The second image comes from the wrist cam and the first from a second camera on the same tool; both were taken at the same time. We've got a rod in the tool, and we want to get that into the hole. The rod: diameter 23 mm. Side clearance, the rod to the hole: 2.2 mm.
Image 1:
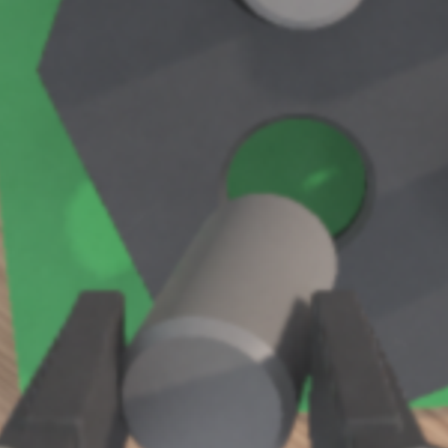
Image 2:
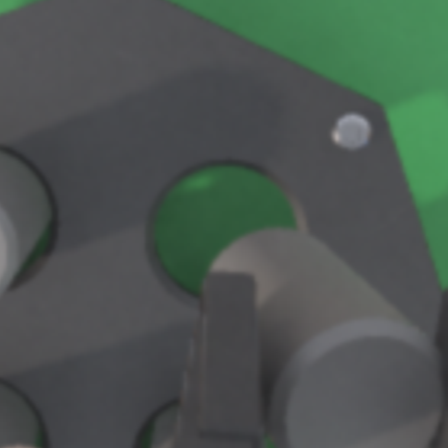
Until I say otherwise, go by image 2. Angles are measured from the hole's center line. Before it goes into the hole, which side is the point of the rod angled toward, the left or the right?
It's angled toward the left.
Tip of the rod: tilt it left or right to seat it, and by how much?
Right by 11°
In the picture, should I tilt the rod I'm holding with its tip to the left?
No
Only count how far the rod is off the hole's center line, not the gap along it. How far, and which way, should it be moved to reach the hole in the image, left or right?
6.9 mm left
